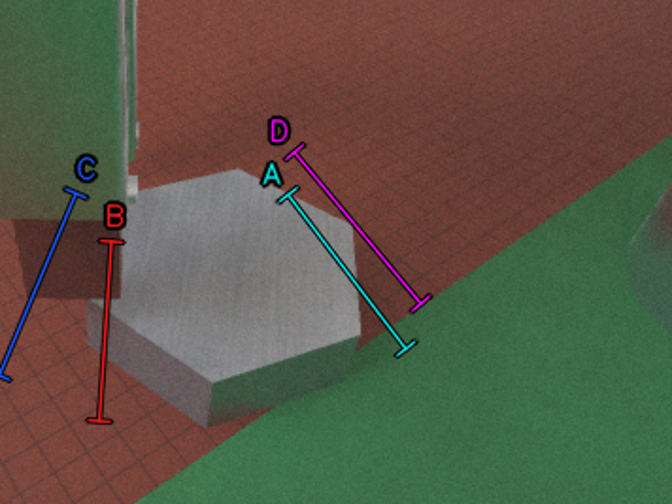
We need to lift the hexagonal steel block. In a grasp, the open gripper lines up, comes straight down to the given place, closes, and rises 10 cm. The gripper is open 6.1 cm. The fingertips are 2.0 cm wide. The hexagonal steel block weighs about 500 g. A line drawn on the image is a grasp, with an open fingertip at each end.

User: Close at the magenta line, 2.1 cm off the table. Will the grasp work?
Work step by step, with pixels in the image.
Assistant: Open fingertips: (294, 152) and (420, 303)
Way in: clear.
Between the pads: nothing. They close 0.3 cm short of it.
Answer: No.
